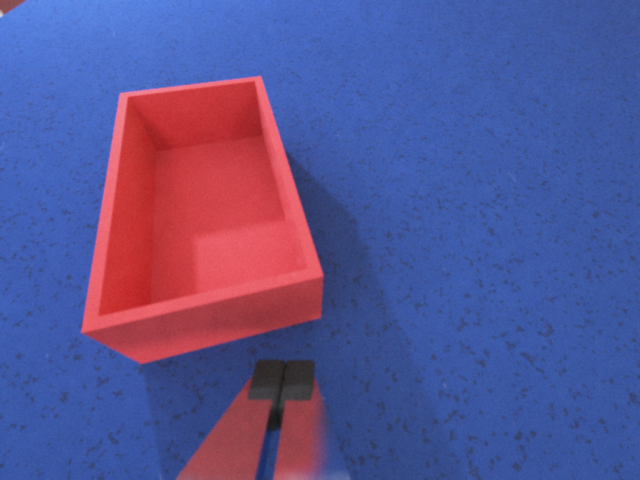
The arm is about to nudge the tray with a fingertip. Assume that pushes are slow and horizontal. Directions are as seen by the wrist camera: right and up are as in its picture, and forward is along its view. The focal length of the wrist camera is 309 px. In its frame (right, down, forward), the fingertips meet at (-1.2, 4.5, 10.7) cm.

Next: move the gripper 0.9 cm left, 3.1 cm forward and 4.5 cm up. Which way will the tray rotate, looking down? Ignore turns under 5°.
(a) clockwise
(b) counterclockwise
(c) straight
b

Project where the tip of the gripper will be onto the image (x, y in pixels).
(274, 238)

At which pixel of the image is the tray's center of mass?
(214, 202)

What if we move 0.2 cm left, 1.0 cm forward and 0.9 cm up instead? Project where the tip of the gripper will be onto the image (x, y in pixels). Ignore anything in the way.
(282, 333)
